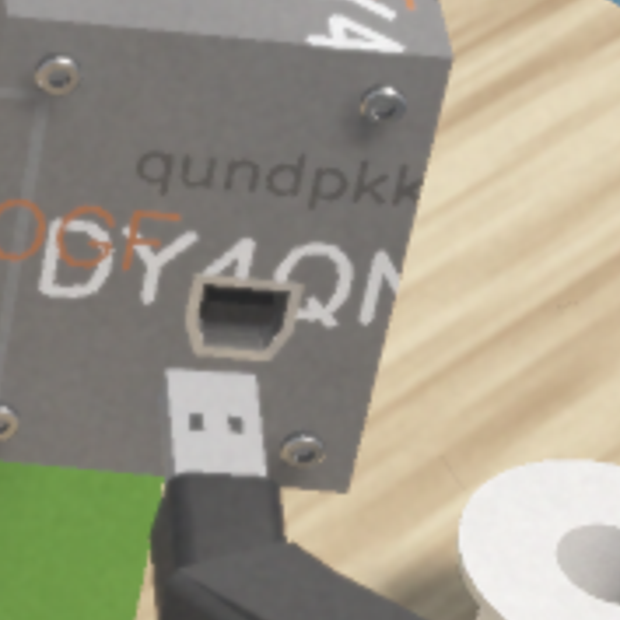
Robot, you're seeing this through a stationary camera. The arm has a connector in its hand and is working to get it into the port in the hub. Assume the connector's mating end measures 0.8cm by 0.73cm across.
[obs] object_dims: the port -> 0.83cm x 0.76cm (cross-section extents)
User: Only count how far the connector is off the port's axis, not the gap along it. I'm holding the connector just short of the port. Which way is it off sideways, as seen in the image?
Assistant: Left.
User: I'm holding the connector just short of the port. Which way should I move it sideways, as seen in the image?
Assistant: Right.
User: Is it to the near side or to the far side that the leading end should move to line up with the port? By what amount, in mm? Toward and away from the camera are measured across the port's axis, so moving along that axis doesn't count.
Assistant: far side, 8.4 mm
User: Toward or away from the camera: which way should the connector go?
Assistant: Away from the camera
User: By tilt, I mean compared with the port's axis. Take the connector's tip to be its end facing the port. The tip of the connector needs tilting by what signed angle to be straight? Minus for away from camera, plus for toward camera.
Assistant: -16°
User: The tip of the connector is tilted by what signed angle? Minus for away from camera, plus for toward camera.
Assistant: +16°
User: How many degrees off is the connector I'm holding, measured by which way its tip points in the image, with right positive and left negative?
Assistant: 2°
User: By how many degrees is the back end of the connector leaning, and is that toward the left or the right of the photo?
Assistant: 2°, toward the left.
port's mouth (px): (240, 318)
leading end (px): (203, 393)
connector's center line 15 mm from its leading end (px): (216, 537)
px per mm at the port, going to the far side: 8.2
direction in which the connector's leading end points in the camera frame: [0.02, -0.73, 0.68]
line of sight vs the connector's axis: 56°
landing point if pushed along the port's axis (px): (185, 254)
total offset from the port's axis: 9.4 mm
